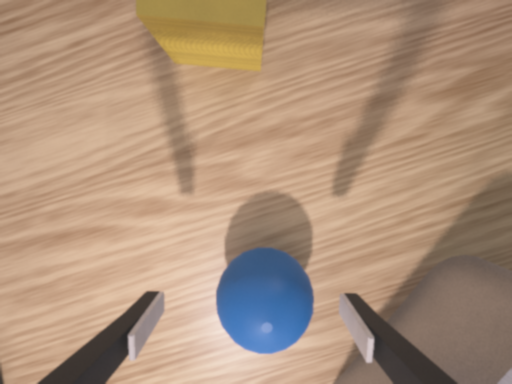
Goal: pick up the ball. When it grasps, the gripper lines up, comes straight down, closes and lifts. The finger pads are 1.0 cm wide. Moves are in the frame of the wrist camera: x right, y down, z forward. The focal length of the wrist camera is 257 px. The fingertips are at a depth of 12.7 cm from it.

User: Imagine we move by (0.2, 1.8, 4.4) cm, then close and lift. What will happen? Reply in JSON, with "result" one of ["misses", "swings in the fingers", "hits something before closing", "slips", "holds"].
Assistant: {"result": "holds"}

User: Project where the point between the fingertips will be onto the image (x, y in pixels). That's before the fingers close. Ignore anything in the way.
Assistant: (255, 300)

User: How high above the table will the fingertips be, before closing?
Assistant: 2.0 cm

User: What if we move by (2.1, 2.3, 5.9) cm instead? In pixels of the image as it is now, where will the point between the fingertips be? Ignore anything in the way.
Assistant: (283, 299)
